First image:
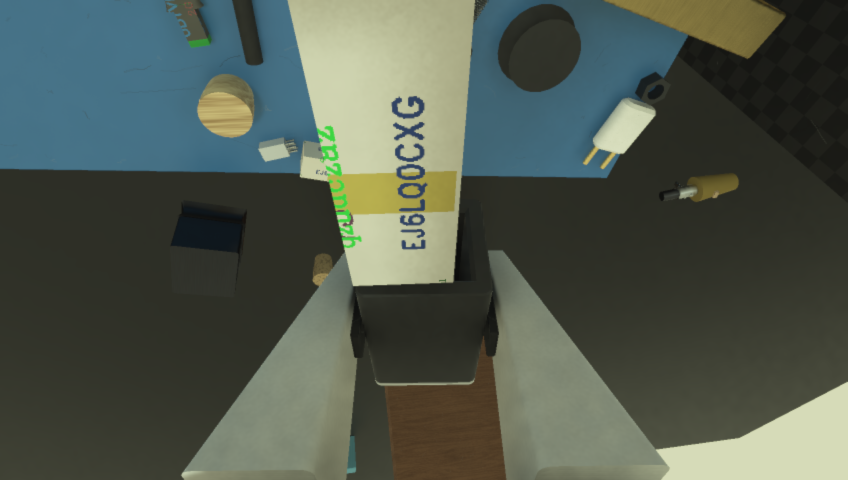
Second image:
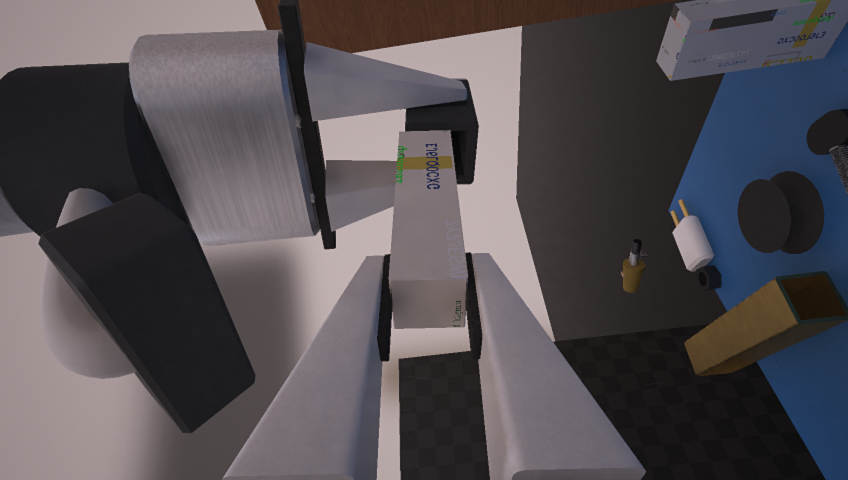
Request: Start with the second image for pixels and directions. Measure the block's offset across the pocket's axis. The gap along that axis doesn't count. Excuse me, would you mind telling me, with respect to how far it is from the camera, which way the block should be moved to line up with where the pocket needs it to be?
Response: Farther from the camera
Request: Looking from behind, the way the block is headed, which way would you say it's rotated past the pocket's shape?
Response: Counterclockwise.
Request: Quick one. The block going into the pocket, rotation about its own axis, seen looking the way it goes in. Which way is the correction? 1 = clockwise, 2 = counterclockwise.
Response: 1
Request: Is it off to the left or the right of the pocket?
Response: left
